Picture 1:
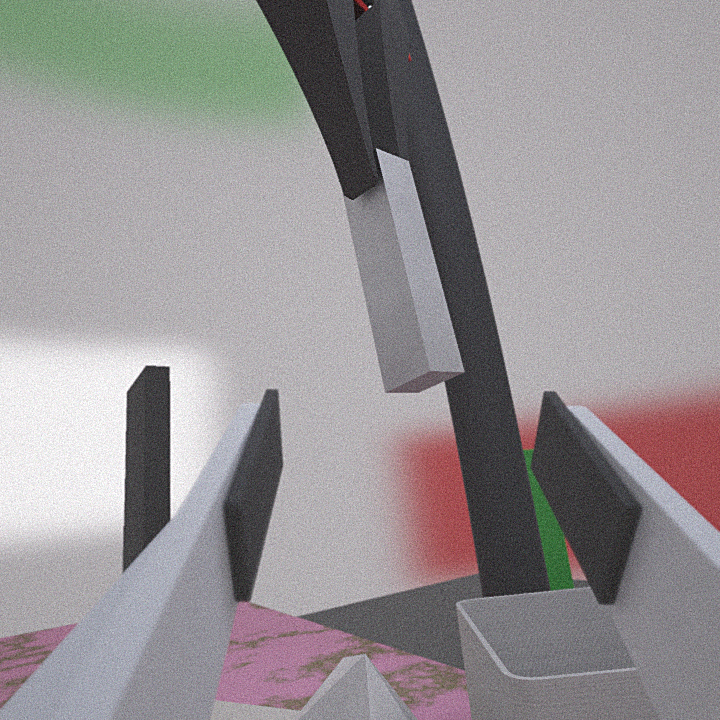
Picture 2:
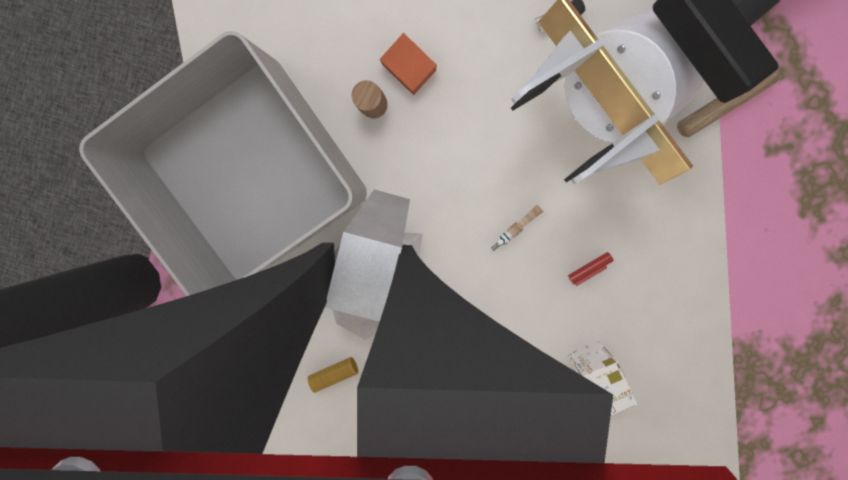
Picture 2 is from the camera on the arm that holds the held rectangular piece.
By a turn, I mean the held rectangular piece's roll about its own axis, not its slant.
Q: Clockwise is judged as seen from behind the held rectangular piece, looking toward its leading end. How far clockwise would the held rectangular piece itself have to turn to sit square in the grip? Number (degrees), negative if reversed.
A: -14.0
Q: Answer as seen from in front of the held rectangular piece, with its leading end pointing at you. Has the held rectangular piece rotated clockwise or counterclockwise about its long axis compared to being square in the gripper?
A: counterclockwise
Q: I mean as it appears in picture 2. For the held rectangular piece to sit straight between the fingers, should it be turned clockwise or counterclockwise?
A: counterclockwise
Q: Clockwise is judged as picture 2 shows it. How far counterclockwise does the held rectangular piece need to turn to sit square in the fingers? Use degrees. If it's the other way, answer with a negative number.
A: 14.0
